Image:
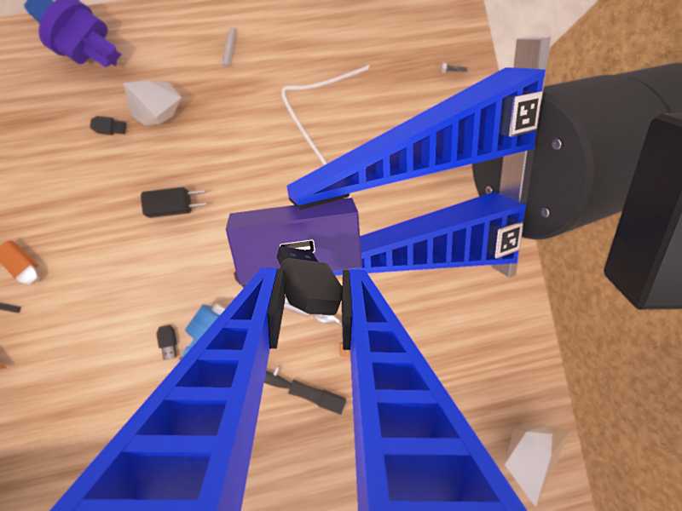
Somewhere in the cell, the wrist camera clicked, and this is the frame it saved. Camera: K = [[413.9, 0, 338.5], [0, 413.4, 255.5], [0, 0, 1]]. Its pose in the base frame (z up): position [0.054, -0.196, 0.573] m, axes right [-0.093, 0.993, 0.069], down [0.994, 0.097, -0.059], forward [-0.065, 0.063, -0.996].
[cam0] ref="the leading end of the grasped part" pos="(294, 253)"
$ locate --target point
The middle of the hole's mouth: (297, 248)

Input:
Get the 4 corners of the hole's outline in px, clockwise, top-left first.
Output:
(280, 244), (312, 240), (314, 251), (282, 256)

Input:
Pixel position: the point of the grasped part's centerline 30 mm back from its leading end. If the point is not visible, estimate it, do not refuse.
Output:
(320, 302)

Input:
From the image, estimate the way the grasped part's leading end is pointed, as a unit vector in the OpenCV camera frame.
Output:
[-0.34, -0.47, 0.82]

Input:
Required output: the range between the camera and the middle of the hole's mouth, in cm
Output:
15.8 cm

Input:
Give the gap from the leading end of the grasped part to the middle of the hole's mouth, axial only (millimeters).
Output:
12.9 mm

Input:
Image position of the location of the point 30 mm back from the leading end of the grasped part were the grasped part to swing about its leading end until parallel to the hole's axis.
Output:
(297, 303)

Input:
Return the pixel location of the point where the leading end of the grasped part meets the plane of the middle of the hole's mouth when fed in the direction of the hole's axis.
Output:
(293, 237)

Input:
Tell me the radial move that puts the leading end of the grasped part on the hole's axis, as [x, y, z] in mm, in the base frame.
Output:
[3.6, 1.9, -2.5]

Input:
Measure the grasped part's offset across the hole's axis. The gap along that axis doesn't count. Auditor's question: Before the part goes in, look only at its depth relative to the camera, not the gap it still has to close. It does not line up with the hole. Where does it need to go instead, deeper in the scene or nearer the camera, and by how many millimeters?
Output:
Deeper in the scene, 4.6 mm

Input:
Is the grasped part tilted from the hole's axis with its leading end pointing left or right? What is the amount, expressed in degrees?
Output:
left, 12.3 degrees

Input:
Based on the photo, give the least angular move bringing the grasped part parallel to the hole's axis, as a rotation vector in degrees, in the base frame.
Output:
[10, 1, -7]

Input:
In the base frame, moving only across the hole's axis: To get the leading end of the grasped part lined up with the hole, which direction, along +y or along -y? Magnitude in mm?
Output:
+y, 1.9 mm

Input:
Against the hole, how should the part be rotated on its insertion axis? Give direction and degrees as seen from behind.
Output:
Anticlockwise 24.0°

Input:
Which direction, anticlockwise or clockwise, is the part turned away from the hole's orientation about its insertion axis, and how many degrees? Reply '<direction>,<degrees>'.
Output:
clockwise,24.0

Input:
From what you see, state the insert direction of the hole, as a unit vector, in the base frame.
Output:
[-0.52, -0.12, -0.84]

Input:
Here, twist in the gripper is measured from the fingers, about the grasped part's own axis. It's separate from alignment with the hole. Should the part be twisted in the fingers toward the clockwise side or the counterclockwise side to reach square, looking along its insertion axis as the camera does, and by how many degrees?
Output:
the counterclockwise side, 17.1 degrees
